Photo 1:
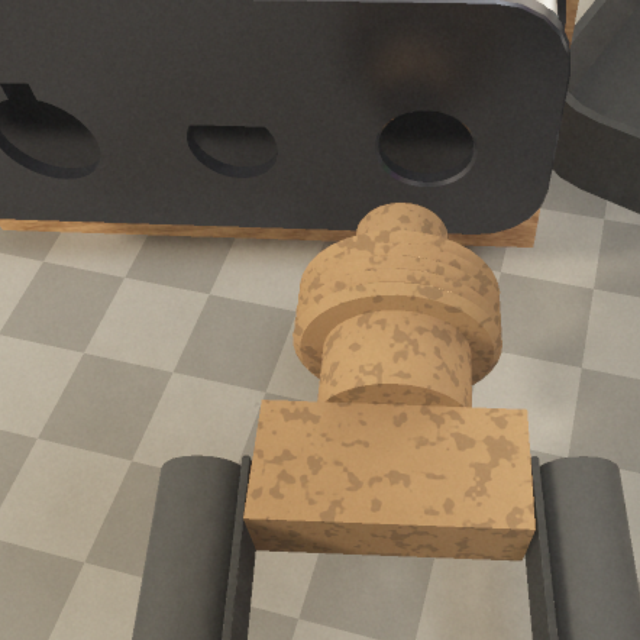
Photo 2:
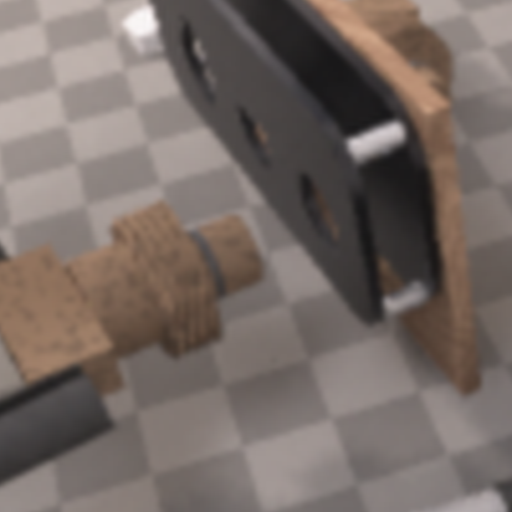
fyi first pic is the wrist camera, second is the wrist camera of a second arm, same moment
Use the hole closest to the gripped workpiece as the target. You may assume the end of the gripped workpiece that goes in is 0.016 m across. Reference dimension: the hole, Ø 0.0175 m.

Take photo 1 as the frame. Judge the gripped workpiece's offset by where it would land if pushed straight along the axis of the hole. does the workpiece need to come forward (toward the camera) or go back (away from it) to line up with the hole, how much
forward, 4.3 mm
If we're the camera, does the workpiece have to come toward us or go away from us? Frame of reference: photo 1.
toward us
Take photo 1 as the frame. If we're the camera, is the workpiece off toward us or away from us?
away from us
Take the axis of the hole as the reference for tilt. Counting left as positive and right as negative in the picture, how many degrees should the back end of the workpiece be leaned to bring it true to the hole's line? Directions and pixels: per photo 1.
2°
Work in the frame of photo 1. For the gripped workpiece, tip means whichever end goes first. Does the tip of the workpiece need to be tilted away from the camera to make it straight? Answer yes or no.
no
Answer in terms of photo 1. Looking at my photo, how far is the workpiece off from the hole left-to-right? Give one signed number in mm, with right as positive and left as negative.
-3.1 mm
